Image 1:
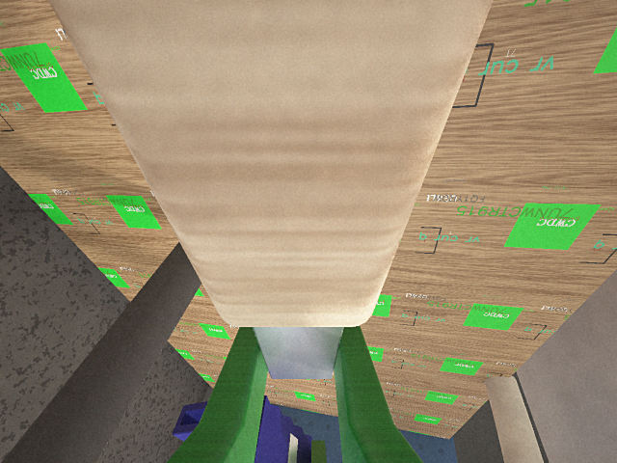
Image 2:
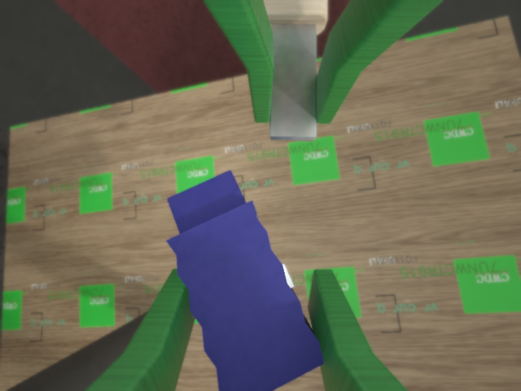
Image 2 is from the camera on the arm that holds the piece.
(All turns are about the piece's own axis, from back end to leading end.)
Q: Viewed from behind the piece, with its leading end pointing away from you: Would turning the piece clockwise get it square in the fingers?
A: Yes
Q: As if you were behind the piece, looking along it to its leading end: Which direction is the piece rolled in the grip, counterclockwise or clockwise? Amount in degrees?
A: Counterclockwise, 3°
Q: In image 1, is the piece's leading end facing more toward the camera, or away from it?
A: Toward
